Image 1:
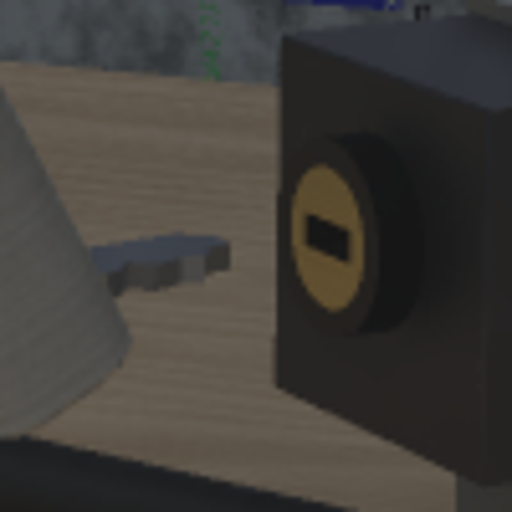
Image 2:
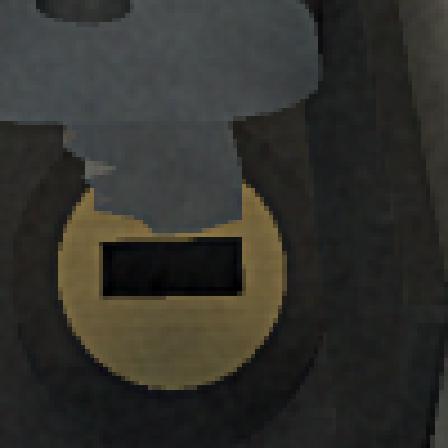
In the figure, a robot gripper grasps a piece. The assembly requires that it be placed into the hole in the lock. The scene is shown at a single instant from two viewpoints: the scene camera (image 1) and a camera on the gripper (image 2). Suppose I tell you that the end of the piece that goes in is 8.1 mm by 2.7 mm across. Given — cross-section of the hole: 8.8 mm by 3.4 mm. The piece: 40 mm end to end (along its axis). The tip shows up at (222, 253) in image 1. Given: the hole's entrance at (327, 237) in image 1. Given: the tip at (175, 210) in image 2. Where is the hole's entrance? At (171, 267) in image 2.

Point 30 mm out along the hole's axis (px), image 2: (177, 104)
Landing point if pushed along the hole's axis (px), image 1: (327, 239)
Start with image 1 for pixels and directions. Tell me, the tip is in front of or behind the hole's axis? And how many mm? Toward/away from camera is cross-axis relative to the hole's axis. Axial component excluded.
0 mm
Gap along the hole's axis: 12 mm
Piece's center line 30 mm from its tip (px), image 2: (104, 17)
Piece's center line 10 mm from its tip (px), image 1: (137, 267)
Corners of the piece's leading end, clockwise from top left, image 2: (154, 186), (196, 186), (196, 233), (153, 234)
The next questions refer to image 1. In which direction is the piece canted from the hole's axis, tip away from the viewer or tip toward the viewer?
Away
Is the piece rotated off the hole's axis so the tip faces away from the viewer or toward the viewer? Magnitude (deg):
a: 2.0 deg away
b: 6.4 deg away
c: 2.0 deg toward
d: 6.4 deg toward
b
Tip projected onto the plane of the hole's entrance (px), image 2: (173, 265)
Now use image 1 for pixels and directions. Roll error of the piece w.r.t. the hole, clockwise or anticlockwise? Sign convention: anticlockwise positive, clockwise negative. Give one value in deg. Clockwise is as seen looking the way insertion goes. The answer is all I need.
-3.0
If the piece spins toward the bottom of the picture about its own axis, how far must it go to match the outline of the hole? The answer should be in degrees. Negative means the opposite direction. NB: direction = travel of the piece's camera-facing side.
-3.0
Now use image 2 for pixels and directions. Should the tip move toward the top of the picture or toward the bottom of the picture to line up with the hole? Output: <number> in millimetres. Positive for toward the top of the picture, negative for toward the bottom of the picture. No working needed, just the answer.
0
